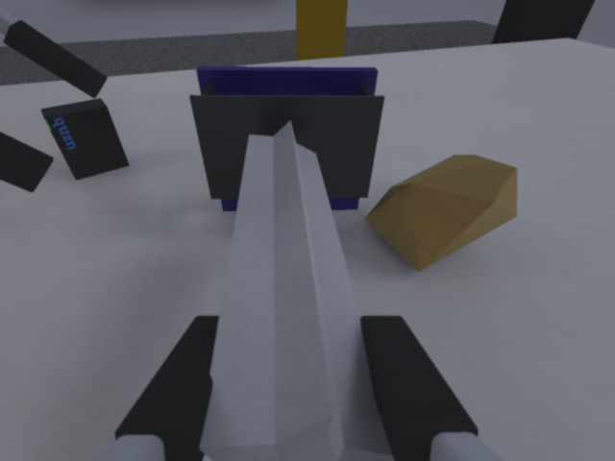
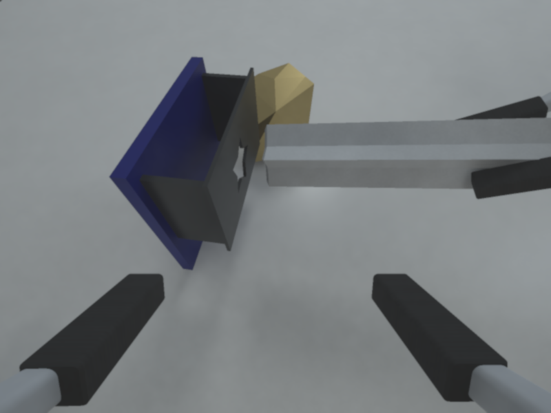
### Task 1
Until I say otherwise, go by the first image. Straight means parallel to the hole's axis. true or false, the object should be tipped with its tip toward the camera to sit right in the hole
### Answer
true
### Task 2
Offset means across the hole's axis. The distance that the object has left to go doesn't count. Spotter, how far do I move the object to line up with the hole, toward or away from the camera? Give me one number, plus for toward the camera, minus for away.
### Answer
-9.2 mm
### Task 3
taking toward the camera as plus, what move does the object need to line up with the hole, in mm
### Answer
-9.2 mm
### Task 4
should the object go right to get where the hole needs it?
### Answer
yes
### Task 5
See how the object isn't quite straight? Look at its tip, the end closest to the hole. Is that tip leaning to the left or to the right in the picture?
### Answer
Left
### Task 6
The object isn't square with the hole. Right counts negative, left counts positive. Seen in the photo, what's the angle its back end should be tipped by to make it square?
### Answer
2.1°
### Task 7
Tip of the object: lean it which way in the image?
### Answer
Right
